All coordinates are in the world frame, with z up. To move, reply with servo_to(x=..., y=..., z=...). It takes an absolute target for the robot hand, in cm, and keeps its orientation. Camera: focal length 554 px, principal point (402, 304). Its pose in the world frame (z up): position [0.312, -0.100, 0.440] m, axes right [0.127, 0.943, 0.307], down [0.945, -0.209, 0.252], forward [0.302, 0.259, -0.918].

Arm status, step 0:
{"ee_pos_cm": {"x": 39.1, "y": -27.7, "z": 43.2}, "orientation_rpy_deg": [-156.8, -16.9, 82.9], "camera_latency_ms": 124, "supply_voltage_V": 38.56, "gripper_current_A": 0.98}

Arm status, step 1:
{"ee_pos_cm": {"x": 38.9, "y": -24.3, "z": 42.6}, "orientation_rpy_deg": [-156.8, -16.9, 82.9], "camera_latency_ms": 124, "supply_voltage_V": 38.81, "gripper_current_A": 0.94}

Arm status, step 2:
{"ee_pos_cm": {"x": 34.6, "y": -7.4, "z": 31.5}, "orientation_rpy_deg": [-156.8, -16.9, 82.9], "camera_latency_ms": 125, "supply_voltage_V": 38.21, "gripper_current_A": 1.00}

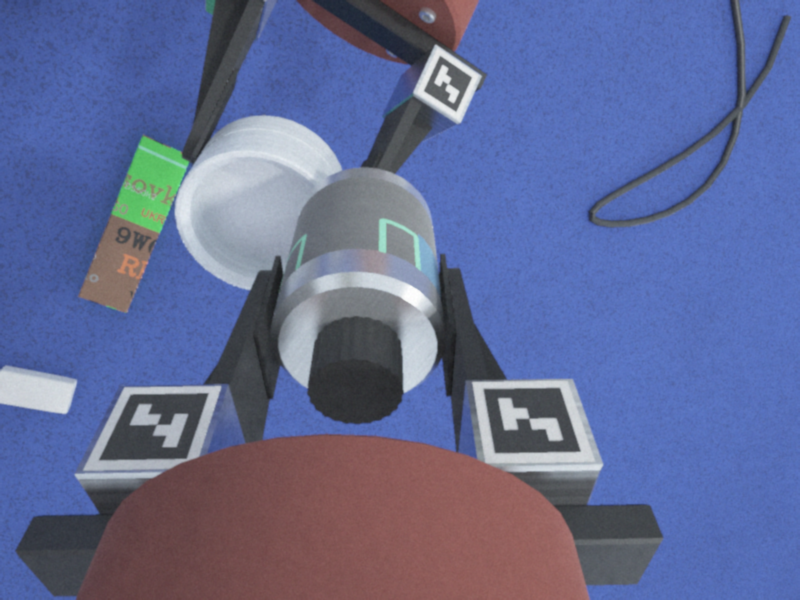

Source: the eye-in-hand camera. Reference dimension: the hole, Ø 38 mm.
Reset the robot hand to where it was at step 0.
servo_to(x=39.1, y=-27.7, z=43.2)
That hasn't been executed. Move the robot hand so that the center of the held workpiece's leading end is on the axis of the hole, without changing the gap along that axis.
servo_to(x=34.3, y=-10.2, z=30.6)
